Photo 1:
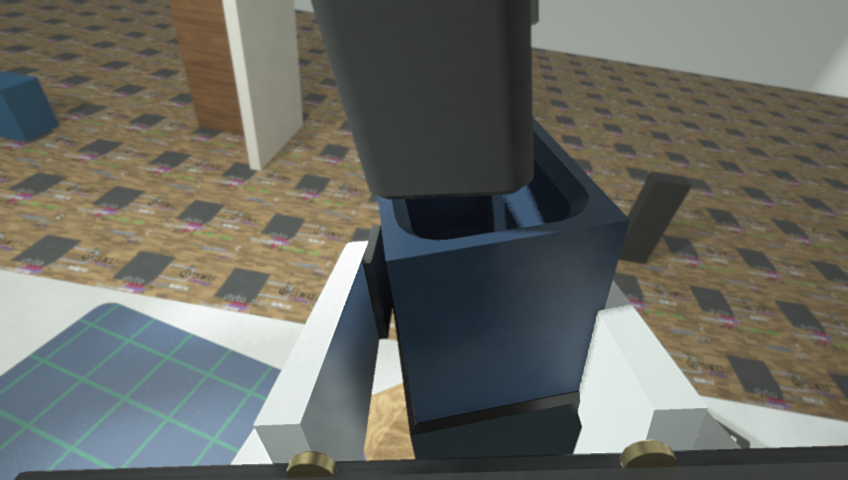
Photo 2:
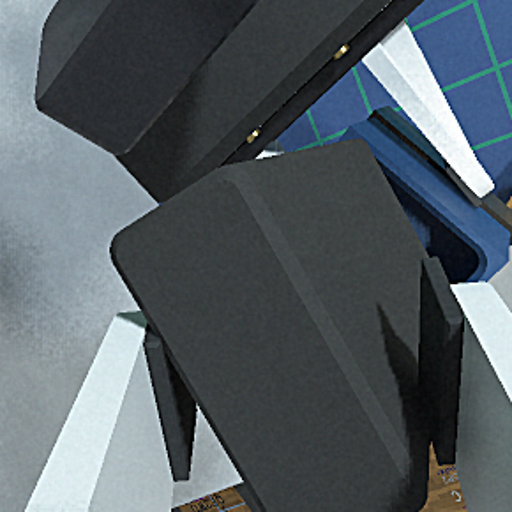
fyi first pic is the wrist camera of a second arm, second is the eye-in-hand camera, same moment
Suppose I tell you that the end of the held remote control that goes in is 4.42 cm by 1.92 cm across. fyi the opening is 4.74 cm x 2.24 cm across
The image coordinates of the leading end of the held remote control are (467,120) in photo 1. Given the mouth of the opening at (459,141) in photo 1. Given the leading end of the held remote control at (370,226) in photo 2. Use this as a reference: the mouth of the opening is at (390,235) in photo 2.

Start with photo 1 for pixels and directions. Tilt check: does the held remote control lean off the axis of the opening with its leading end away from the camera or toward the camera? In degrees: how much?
0 degrees

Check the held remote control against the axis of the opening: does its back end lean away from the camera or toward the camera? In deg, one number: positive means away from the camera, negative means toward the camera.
0

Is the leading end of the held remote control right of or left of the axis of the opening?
Right

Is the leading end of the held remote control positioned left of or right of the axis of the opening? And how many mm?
Right, 1 mm

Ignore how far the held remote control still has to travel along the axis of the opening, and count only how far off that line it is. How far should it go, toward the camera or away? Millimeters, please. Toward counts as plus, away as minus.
-6 mm

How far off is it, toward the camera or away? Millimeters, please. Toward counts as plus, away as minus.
+6 mm

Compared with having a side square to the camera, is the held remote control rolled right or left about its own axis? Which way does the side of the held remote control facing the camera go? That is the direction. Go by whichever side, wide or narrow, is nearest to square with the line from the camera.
Left

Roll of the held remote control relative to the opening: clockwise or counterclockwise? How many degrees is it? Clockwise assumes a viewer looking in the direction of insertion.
Clockwise, 20 degrees

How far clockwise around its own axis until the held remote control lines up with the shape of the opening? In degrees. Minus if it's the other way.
-20

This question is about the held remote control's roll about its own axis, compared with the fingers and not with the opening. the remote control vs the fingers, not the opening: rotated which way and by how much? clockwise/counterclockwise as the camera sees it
counterclockwise, 25°

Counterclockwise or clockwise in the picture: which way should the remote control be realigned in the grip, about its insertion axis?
clockwise

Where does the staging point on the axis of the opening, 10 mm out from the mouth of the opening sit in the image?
(457,82)

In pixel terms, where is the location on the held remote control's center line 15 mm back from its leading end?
(454,10)

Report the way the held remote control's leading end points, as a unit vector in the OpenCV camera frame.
[0.17, 0.76, 0.62]

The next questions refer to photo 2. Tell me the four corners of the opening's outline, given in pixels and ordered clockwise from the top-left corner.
(351,146), (486,262), (427,320), (300,210)

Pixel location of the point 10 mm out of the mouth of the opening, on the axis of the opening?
(384,242)

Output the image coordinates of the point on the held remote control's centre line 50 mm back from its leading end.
(347,258)

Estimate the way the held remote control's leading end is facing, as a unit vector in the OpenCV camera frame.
[0.28, -0.28, 0.92]

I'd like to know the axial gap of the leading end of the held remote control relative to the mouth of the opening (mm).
6 mm

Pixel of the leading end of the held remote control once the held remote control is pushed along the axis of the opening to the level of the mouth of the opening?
(374,221)

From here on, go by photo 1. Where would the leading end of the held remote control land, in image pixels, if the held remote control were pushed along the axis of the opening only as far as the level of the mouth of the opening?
(467,156)

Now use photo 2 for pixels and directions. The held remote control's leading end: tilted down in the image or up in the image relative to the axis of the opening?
Down

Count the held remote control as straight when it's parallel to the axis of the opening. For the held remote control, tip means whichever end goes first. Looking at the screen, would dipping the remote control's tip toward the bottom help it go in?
No
